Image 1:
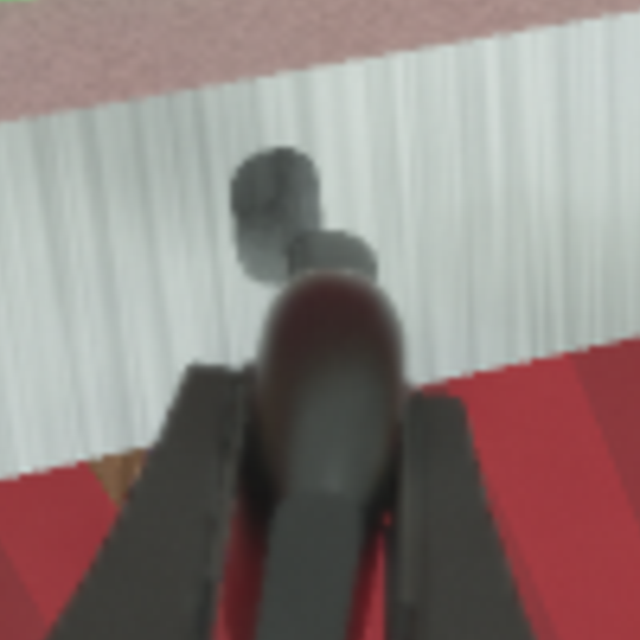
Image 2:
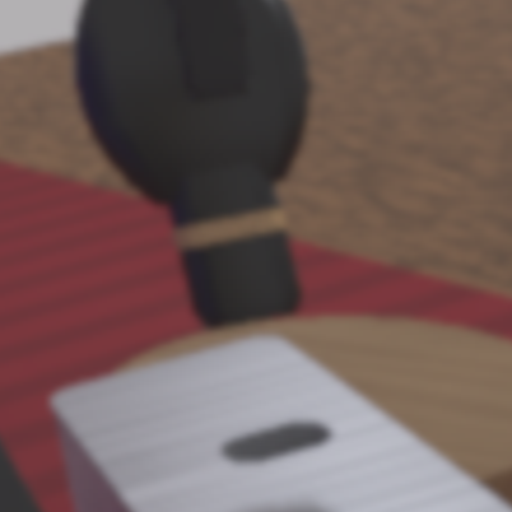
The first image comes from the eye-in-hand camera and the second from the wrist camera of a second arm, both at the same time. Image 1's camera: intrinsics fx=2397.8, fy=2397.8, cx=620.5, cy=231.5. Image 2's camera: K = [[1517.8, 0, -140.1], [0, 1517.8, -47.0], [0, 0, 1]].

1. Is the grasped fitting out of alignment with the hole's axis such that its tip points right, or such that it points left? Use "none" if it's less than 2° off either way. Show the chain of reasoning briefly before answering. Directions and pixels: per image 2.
Tip at (252, 321)
20 mm back along its center line: (213, 164)
If it were straight, that would be at (221, 168)
The difference has a component of 6.9 px left
At about 8.07 px/mm, that's 6.9 / 8.07 = 0.9 mm
Its tail end leans asin(0.9 / 20) = 3° that way, so its tip points right
=> right
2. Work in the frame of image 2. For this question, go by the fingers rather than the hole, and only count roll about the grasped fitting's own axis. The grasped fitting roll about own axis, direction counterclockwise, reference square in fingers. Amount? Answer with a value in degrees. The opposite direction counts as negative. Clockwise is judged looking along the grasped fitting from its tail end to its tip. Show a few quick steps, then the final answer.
Across its tip, its midline runs from (206, 330) to (298, 312)
Square in the fingers, that would run from (206, 330) to (298, 312)
So it's rolled about 0°
=> 0
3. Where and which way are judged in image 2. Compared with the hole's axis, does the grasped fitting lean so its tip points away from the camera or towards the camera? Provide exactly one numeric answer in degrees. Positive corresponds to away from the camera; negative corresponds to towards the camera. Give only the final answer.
-18
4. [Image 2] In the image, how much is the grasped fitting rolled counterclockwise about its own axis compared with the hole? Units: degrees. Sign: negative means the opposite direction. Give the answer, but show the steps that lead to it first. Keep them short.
Across its tip, its midline runs from (206, 330) to (298, 312)
Matched to the hole, that would run from (208, 331) to (296, 312)
So it's rolled about 12° clockwise
=> -12
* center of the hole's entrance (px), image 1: (277, 217)
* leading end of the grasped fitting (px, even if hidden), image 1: (325, 290)
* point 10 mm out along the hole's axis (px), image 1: (306, 262)
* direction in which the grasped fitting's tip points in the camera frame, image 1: [-0.09, -0.41, 0.91]
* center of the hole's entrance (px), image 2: (276, 441)
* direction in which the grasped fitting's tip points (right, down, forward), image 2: [0.19, 0.96, -0.22]
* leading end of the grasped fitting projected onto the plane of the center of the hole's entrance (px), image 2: (276, 441)
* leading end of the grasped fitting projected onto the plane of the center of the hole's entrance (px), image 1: (277, 216)
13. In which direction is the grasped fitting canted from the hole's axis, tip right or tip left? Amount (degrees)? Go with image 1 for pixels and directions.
right, 17°
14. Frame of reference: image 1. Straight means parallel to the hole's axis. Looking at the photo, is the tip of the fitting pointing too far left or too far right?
It's pointing too far right.
